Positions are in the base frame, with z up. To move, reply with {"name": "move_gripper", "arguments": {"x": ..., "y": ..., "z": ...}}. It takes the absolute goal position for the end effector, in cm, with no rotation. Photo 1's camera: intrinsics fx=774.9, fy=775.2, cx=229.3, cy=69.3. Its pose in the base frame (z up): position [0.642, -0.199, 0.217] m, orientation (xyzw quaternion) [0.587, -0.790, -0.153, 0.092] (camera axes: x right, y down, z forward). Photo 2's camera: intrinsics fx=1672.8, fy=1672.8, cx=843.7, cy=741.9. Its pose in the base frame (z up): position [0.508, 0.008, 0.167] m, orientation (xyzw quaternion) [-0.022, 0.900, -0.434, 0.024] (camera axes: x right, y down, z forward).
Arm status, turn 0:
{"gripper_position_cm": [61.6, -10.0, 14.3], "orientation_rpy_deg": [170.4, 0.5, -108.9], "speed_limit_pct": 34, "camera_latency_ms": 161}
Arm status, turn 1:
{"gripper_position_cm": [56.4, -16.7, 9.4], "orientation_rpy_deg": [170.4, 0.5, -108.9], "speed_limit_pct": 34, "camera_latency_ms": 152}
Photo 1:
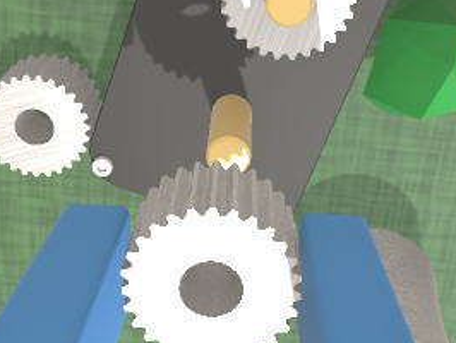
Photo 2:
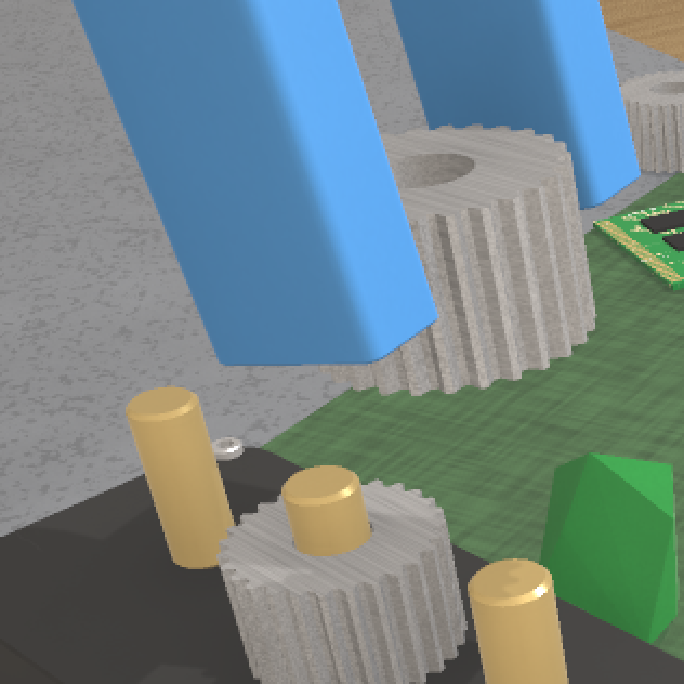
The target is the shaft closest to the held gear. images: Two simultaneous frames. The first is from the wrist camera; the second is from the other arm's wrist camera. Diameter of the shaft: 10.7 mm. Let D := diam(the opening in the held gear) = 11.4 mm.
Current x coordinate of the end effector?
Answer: 56.4 cm
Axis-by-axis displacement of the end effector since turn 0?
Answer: [-5.2, -6.7, -4.9]
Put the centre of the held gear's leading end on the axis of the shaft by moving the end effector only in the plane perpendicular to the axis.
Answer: {"name": "move_gripper", "arguments": {"x": 56.3, "y": -16.8, "z": 9.4}}
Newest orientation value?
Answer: [170.4, 0.5, -108.9]
